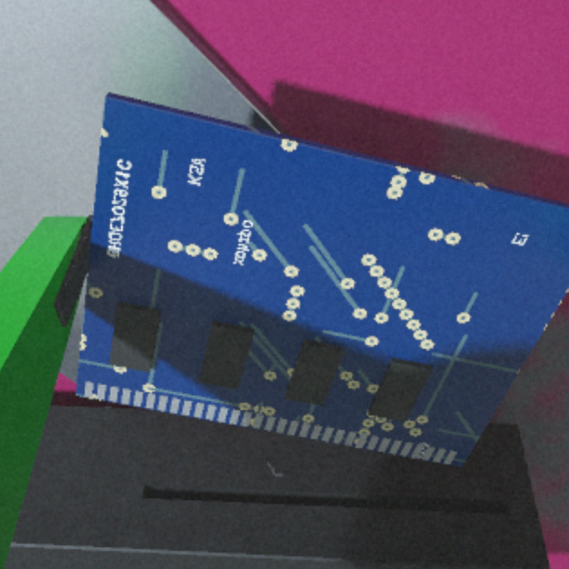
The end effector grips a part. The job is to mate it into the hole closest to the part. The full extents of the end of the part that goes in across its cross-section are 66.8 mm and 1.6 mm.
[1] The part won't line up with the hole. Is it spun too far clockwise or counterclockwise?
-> It's spun 1.5° too far counterclockwise.
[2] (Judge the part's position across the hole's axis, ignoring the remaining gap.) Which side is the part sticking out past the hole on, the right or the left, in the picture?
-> left
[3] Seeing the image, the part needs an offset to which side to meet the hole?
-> The right
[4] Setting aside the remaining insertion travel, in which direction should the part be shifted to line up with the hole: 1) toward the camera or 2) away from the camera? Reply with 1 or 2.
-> 1
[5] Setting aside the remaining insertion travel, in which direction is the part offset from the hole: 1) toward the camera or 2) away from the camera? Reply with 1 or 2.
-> 2
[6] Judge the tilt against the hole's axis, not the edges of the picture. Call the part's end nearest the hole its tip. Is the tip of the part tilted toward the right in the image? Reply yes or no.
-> no
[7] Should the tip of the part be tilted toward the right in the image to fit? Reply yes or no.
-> yes
